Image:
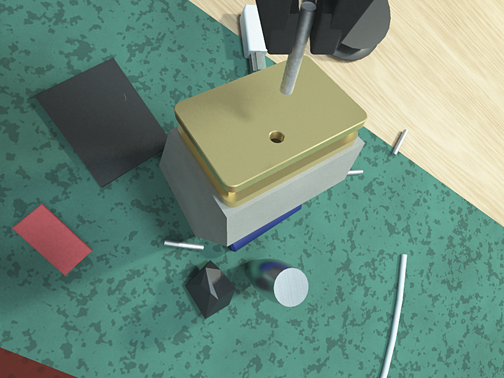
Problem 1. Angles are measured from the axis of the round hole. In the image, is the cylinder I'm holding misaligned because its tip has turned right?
No
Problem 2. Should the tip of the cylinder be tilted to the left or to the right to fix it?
The tip should be tilted to the right.
